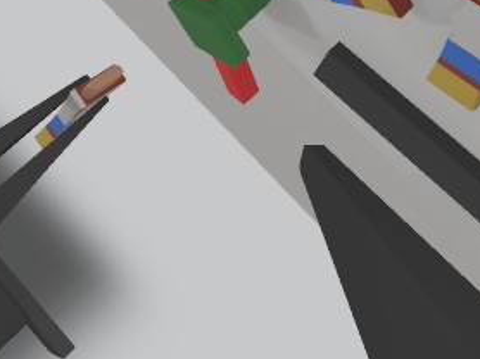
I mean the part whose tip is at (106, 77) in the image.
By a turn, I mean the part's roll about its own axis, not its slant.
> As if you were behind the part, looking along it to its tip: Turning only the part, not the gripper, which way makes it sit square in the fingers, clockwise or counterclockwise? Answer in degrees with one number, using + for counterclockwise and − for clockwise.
-8

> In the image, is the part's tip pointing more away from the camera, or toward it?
toward

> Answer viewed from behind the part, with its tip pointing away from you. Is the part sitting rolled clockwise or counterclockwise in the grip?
counterclockwise
